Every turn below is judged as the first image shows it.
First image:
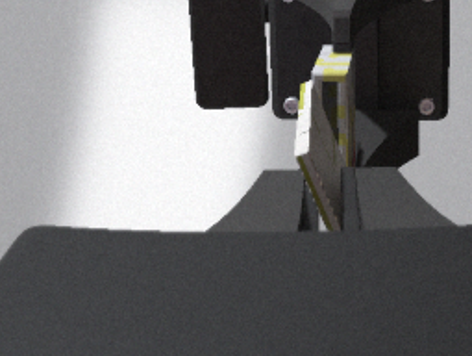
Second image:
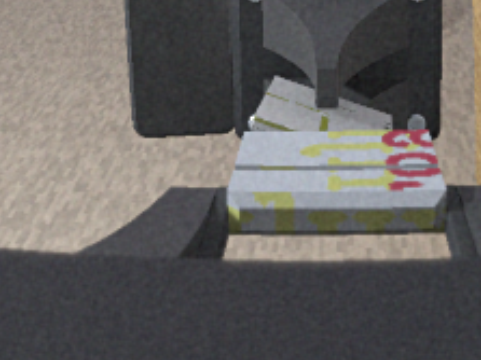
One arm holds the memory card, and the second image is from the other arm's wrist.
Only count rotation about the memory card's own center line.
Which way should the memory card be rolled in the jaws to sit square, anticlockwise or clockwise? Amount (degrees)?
clockwise, 19°

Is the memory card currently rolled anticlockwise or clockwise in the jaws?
anticlockwise

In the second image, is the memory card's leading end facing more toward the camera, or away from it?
toward
